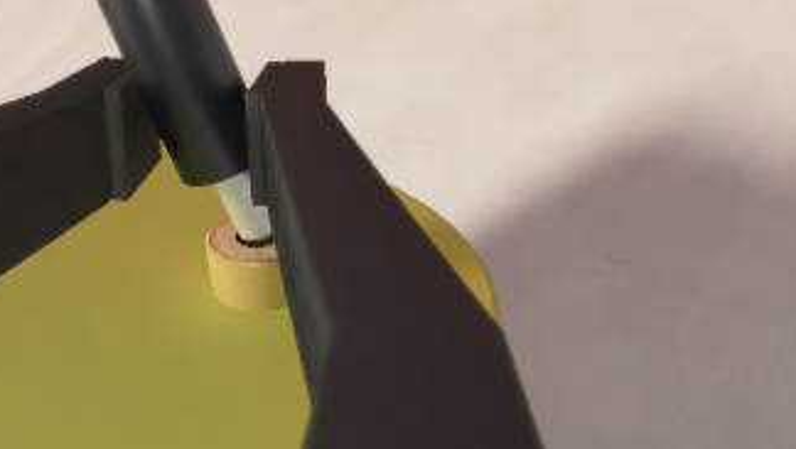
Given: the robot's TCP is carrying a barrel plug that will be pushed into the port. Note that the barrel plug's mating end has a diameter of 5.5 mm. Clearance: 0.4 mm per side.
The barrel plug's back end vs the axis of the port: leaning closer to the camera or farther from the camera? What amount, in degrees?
farther, 5 degrees
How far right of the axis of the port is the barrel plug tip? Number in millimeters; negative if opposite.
0
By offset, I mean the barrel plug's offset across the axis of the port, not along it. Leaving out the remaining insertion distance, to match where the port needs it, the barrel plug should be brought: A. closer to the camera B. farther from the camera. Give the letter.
B
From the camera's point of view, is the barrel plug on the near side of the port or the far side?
The near side.
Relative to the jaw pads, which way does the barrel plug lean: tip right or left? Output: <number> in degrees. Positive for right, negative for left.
19
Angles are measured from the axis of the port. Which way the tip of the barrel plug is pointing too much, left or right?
It points too much to the right.
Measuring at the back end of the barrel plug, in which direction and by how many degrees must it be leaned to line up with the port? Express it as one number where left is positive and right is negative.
-18°
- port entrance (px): (258, 235)
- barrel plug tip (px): (262, 232)
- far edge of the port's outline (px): (257, 223)
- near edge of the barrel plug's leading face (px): (262, 239)
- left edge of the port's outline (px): (235, 237)
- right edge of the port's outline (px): (282, 233)
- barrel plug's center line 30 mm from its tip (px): (163, 24)
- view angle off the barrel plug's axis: 65 degrees
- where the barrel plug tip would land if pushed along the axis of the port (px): (263, 244)
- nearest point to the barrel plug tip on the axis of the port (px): (257, 223)
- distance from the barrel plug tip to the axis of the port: 2 mm
